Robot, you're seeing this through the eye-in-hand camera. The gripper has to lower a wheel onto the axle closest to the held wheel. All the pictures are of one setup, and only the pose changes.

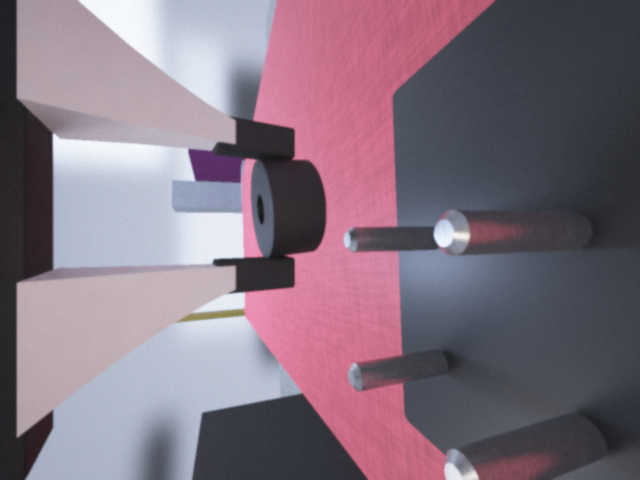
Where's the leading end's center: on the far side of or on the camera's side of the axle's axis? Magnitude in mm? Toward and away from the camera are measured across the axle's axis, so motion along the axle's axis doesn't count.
2.9 mm to the far side

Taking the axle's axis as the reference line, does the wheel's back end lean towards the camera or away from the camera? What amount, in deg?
5° towards
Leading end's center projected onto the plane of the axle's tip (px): (343, 207)
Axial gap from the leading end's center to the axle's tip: 13.9 mm

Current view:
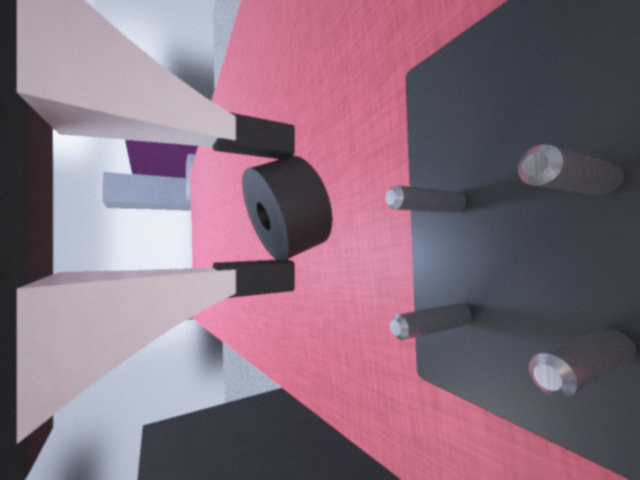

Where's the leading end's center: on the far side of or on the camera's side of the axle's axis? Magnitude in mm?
9.2 mm to the far side

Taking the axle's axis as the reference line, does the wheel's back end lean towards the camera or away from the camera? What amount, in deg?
3° towards
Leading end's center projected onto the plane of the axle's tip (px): (374, 204)
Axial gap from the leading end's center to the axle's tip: 31.1 mm
